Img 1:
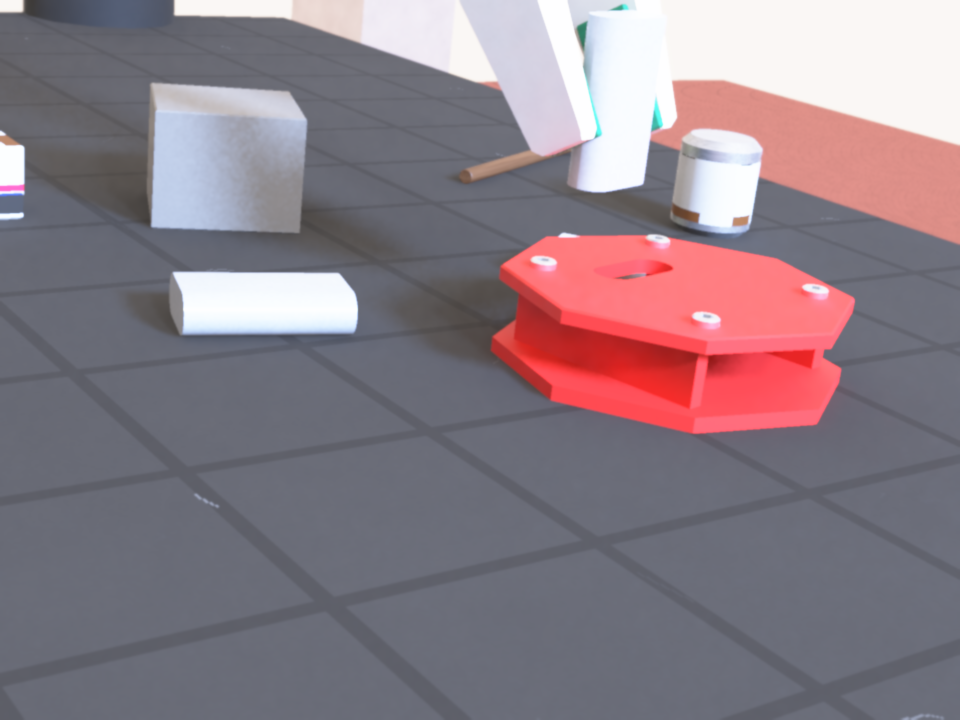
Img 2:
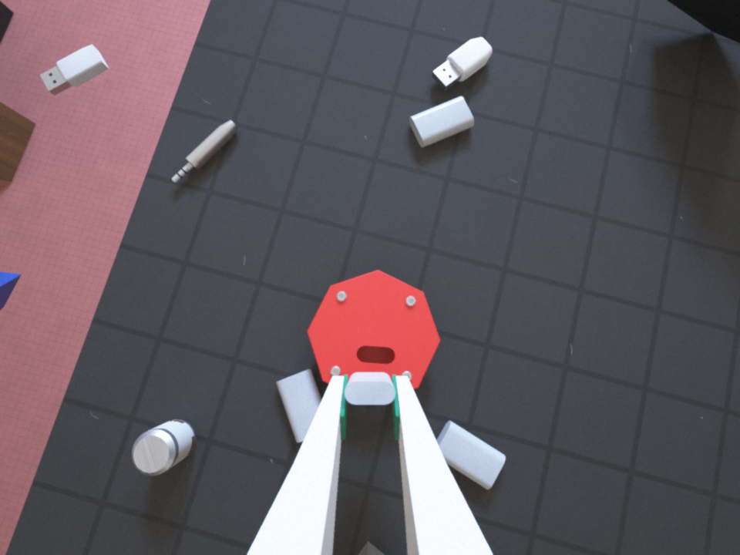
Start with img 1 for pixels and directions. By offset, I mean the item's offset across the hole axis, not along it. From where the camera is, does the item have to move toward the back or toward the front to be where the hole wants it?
front
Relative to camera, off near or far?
Far
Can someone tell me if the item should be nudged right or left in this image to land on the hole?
It should be nudged right.
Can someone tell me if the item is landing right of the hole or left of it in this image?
It's landing left of it.
